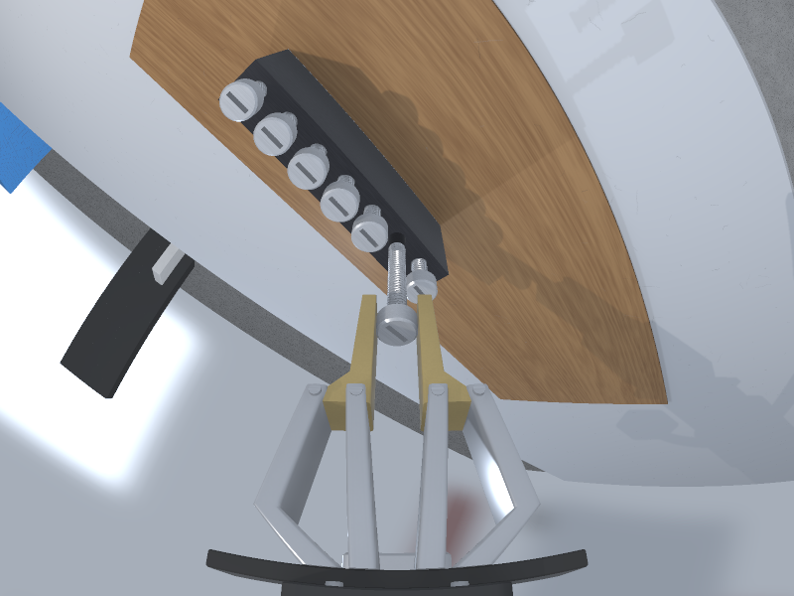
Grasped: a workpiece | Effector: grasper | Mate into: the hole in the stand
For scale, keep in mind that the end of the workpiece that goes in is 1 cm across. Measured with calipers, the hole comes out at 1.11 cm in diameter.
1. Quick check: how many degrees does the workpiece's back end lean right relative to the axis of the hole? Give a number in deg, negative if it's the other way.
0
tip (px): (396, 248)
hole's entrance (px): (396, 240)
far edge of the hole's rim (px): (396, 247)
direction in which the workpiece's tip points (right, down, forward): [0.00, -0.67, 0.74]
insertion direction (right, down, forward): [0.00, -0.67, 0.74]
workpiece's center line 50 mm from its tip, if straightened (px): (396, 308)
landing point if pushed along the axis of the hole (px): (396, 241)
